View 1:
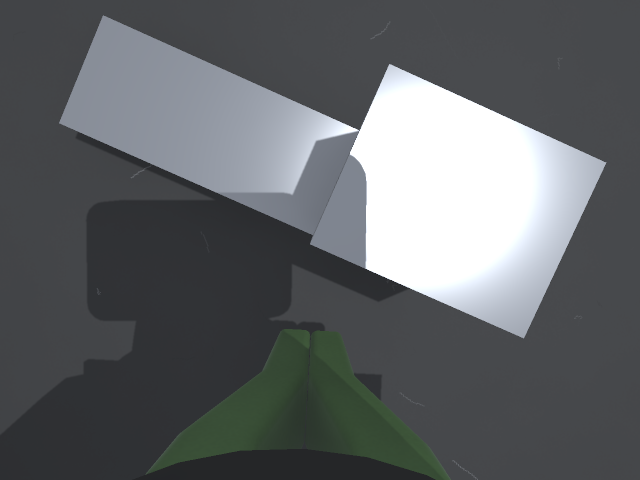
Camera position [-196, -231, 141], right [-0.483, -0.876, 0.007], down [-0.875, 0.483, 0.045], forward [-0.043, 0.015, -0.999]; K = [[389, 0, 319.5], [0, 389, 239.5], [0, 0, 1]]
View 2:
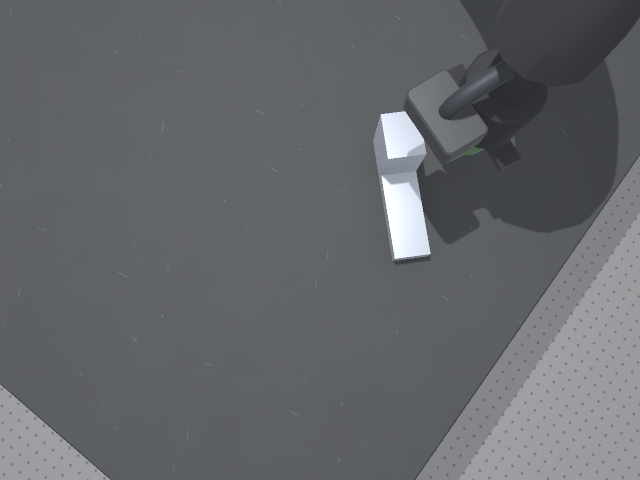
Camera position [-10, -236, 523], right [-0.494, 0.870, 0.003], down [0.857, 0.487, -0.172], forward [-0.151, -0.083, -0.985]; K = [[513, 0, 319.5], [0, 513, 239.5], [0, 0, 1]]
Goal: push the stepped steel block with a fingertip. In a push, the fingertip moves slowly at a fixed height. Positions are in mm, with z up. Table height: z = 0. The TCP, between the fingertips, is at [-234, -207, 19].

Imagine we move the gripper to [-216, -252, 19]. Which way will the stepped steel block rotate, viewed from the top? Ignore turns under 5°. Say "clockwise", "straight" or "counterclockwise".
counterclockwise

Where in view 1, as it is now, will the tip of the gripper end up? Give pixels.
[404, 246]
